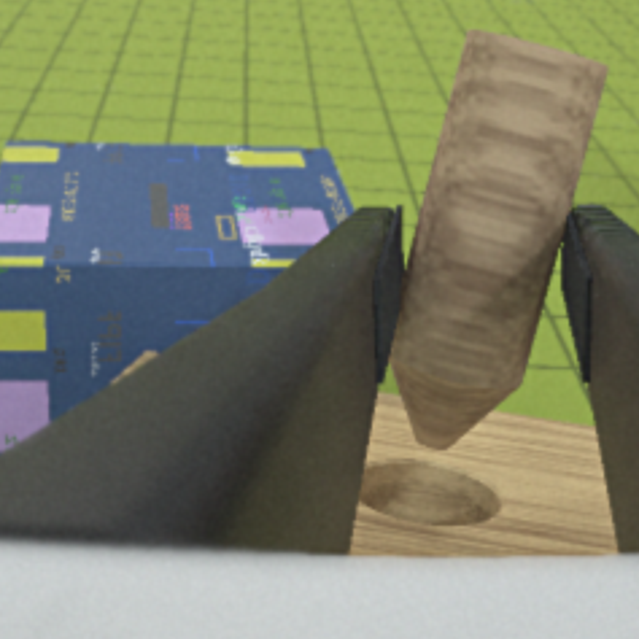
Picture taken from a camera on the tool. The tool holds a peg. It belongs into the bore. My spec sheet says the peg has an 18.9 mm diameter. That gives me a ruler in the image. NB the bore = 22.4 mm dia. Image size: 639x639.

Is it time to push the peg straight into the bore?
Not yet. Swing the peg's rear end 6 deg left and 5 deg toward the camera, pivoting on its tip. Move the peg 11 mm away from the camera. Then slide it straight in.
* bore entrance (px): (425, 490)
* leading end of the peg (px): (432, 443)
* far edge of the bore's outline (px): (430, 462)
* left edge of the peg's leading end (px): (415, 439)
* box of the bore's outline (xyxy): [349, 459, 501, 524]
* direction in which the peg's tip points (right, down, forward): [-0.26, 0.96, 0.13]
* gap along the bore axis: 11 mm
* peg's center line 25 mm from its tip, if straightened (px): (460, 264)
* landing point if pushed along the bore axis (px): (420, 520)
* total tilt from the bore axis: 7 deg
